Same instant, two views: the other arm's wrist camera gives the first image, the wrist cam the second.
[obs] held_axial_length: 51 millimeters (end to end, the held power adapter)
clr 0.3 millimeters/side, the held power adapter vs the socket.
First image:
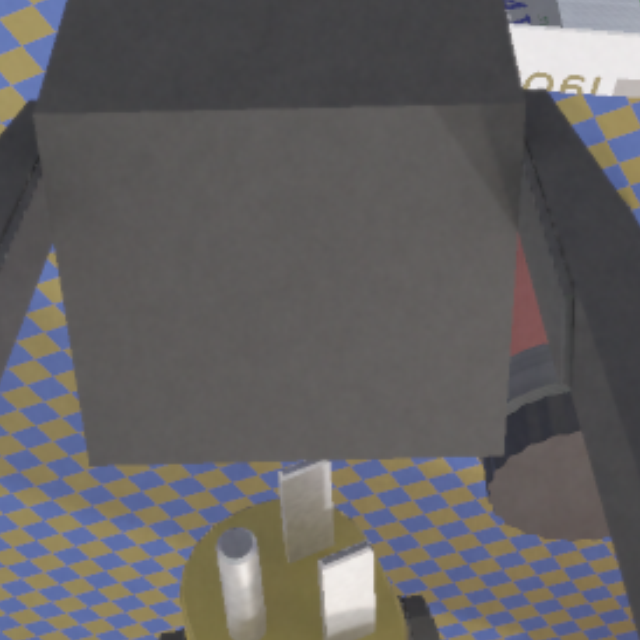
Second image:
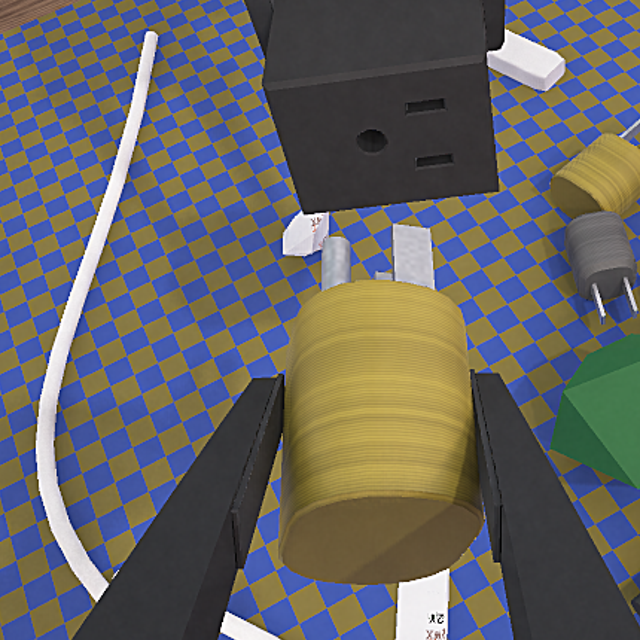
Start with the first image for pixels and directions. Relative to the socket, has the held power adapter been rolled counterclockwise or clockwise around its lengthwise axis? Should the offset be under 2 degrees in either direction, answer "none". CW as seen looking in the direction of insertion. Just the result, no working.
clockwise
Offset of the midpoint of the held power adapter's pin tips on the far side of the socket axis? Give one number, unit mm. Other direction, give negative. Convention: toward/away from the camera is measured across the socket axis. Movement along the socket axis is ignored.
+0.6
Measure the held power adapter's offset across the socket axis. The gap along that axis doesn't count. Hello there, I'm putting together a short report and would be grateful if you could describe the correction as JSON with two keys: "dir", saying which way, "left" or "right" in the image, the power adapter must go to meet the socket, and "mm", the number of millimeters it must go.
{"dir": "right", "mm": 5.7}
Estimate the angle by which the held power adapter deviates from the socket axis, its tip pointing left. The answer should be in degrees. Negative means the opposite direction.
+1
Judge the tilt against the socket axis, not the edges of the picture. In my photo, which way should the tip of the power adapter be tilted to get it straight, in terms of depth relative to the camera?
Away from the camera
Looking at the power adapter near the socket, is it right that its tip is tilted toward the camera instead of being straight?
Yes
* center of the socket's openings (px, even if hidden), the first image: [326, 352]
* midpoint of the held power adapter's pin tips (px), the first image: [283, 524]
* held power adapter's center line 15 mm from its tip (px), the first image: [290, 593]
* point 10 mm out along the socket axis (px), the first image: [328, 418]
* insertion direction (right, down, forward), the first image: [-0.01, -0.86, -0.51]
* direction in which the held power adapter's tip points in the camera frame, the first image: [-0.03, -0.80, -0.60]
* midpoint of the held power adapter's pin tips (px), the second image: [371, 248]
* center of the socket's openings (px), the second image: [402, 138]
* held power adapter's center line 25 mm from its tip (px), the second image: [374, 375]
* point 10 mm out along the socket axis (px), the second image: [403, 173]
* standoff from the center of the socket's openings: 28.0 mm
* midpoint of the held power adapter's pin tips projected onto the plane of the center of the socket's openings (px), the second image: [373, 144]
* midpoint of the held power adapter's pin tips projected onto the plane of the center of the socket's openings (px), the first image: [273, 351]
